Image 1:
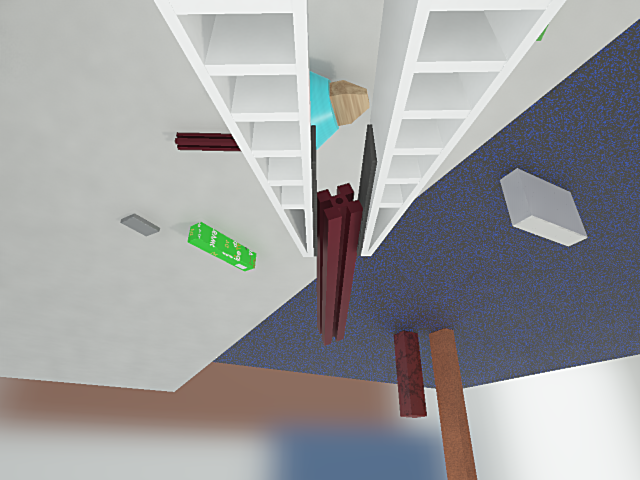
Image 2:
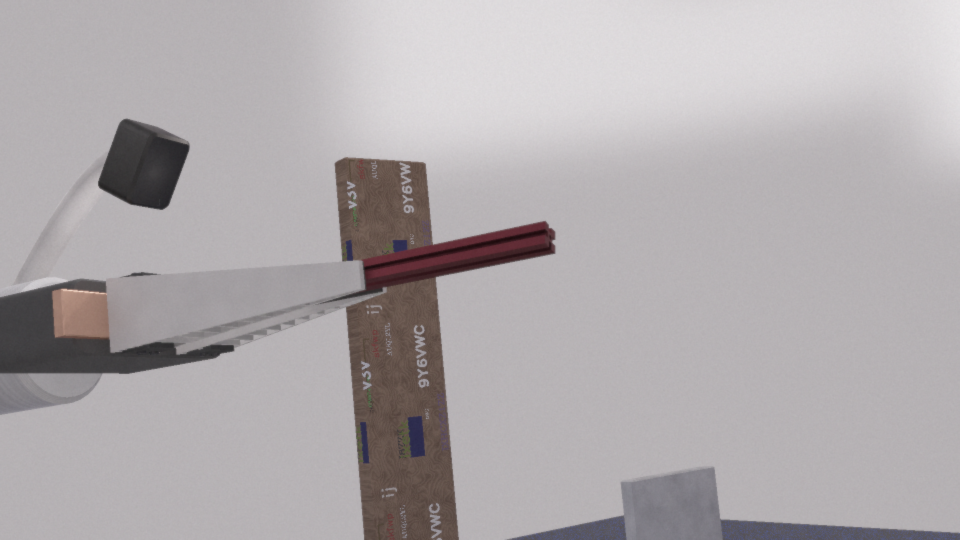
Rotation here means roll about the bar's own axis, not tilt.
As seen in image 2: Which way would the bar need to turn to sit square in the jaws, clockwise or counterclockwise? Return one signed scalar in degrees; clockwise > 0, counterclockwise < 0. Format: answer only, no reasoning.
-19

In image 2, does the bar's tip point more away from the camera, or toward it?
Toward

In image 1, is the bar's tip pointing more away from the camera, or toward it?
Away
